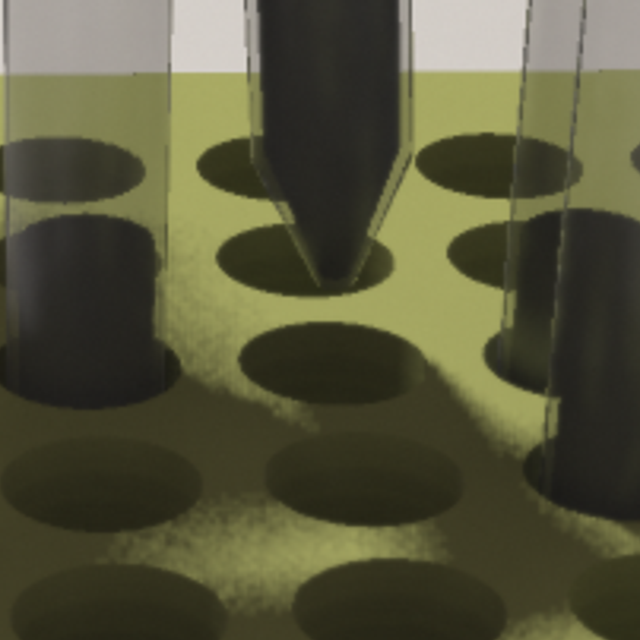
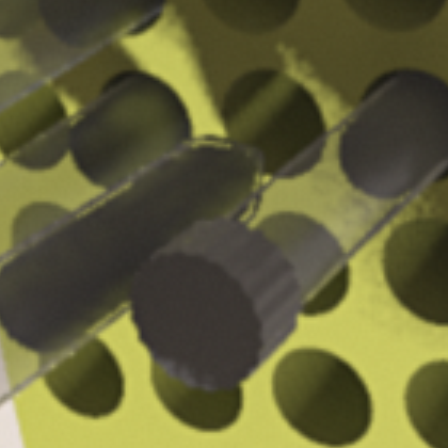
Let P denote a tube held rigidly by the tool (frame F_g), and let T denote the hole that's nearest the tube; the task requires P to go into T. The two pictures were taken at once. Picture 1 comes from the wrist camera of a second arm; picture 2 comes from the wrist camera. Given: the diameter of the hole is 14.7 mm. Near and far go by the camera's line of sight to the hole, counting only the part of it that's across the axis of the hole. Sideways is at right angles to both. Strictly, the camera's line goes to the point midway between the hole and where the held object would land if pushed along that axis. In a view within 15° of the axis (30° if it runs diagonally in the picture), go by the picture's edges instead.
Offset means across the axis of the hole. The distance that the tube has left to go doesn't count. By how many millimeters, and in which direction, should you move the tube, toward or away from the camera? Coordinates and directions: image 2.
1.4 mm toward the camera

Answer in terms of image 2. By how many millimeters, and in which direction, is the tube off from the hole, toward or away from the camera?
1.4 mm away from the camera

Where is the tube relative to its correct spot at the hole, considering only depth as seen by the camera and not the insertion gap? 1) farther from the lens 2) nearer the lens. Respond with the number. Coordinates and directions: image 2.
1

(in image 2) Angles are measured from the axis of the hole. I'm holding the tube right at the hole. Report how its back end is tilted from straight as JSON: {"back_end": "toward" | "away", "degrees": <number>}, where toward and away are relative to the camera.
{"back_end": "toward", "degrees": 7}

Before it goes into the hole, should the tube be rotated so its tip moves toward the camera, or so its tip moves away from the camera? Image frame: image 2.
It should be rotated so its tip moves toward the camera.

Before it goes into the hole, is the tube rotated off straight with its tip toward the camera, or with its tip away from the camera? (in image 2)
It's rotated with its tip away from the camera.

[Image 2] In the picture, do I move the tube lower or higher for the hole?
Move it higher in the picture.

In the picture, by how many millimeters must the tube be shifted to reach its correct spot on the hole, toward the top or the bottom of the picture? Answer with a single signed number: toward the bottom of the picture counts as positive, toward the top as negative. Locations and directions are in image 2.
-1.8 mm

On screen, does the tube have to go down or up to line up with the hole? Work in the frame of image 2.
Up

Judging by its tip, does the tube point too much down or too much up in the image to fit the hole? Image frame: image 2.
down

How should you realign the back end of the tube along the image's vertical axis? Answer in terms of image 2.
Tilt it down
